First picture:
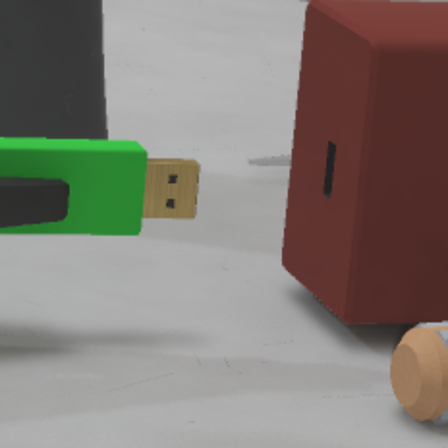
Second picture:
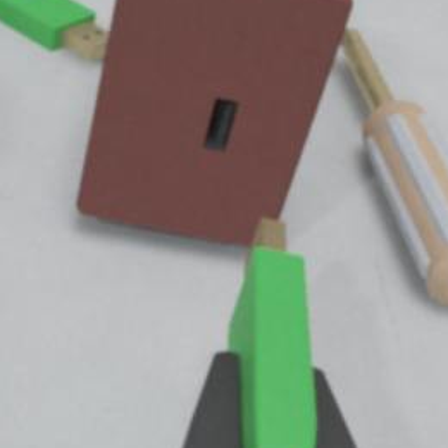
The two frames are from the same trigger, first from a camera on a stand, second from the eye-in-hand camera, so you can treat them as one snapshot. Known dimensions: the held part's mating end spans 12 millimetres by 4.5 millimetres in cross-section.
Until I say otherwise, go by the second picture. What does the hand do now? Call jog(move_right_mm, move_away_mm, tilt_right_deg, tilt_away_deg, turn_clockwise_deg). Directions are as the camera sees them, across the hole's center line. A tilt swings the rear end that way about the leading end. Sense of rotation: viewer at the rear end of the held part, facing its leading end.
jog(-7.3, -4.3, 2, 1, 0)
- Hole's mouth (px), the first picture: (329, 170)
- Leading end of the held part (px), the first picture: (195, 189)
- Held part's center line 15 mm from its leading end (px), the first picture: (125, 187)
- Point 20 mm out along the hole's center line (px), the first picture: (242, 169)
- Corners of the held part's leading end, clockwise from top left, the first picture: (194, 158), (200, 164), (195, 219), (189, 213)
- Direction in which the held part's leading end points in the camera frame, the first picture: [0.94, 0.01, 0.35]
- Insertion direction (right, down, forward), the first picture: [0.92, -0.01, 0.38]
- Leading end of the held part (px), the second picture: (264, 245)
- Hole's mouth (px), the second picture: (220, 125)
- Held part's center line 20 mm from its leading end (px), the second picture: (265, 326)
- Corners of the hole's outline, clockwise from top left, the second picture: (215, 97), (239, 102), (225, 152), (201, 147)
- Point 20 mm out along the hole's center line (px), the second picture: (221, 183)
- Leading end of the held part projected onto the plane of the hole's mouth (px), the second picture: (257, 141)
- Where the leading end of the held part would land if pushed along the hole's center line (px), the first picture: (341, 189)
